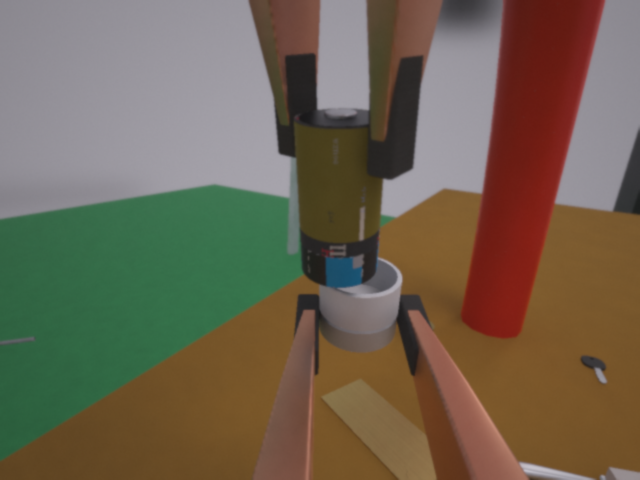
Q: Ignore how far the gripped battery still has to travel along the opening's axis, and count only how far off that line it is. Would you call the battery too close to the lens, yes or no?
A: Yes
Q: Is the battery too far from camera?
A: No
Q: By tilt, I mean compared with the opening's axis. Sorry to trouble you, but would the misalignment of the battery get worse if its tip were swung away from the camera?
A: Yes
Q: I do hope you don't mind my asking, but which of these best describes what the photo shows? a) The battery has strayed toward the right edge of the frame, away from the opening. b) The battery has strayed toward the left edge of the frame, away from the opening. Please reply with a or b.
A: b
